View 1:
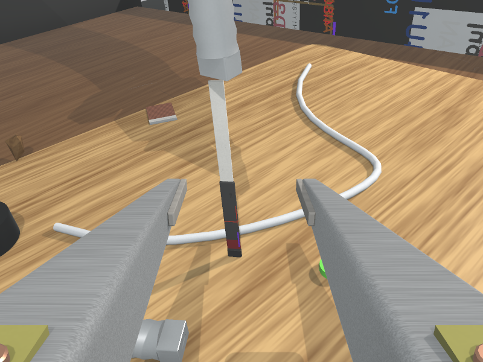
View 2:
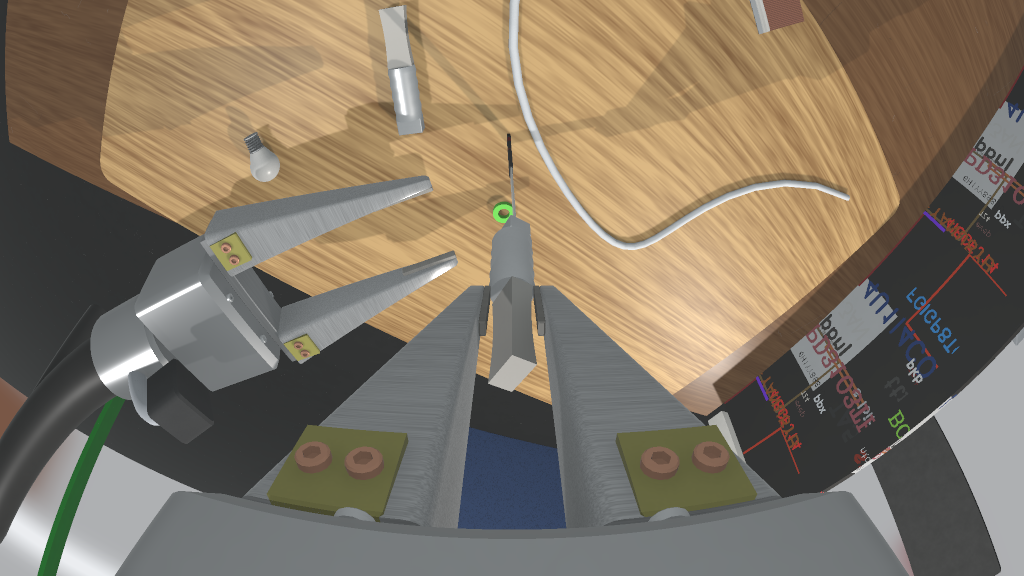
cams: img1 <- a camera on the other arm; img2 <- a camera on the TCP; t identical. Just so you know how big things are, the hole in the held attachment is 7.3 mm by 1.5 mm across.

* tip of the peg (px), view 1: (215, 80)
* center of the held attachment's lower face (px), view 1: (221, 73)
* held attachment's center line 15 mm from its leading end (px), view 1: (215, 38)
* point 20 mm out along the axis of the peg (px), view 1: (210, 33)
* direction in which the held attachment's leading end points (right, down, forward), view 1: [0.12, 0.79, 0.60]
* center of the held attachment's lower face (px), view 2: (511, 232)
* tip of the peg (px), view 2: (514, 222)
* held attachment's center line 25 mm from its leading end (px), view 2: (511, 263)
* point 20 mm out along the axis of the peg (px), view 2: (516, 247)
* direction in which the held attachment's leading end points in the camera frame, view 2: [0.00, -0.62, 0.79]
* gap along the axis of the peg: 3 mm
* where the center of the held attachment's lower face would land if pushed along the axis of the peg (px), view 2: (511, 228)
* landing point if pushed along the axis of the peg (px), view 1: (221, 81)

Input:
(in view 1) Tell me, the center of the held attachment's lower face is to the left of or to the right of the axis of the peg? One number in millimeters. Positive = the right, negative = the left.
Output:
3

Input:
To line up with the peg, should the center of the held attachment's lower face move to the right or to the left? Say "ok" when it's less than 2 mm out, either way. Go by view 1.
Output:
left

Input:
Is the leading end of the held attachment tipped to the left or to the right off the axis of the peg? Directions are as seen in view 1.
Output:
right

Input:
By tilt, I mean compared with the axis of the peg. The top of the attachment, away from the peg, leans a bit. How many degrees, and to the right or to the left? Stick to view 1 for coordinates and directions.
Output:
3° to the left

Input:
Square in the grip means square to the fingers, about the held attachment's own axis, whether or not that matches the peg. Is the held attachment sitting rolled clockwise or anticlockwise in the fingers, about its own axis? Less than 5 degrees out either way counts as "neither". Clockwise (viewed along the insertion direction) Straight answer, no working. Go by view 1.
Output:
clockwise

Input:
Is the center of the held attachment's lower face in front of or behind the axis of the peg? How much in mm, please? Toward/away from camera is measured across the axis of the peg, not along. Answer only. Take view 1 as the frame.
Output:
2 mm in front

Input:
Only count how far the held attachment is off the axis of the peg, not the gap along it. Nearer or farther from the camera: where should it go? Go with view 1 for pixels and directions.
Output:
farther

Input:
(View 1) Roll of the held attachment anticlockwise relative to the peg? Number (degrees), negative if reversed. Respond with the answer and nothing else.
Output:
-30

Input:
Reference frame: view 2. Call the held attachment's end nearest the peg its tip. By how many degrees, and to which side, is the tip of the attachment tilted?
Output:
2° to the right

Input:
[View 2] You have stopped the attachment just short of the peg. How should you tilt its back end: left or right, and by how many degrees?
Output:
Right, 2°
